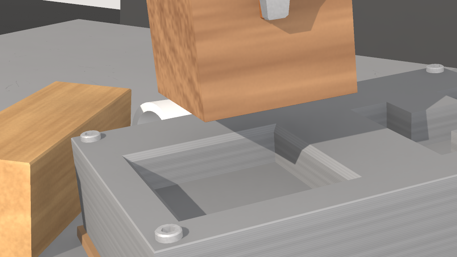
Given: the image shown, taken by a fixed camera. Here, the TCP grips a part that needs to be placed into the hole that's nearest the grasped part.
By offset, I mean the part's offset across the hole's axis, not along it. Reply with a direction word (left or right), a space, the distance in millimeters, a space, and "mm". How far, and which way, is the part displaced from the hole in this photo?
right 6.6 mm
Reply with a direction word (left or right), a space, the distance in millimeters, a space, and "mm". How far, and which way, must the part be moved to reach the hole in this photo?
left 6.6 mm
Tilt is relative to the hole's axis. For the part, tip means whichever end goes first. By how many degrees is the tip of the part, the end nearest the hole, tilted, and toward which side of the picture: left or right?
2° to the right
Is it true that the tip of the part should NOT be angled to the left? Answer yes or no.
no
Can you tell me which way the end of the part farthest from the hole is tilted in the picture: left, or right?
Left
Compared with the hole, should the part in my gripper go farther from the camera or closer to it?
It should go closer to the camera.
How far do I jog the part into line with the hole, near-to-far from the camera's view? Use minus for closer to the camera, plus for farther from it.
-15.4 mm
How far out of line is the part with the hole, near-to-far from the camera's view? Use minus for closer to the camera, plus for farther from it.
+15.4 mm
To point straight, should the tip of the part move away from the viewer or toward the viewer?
away
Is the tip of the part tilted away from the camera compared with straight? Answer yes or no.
no
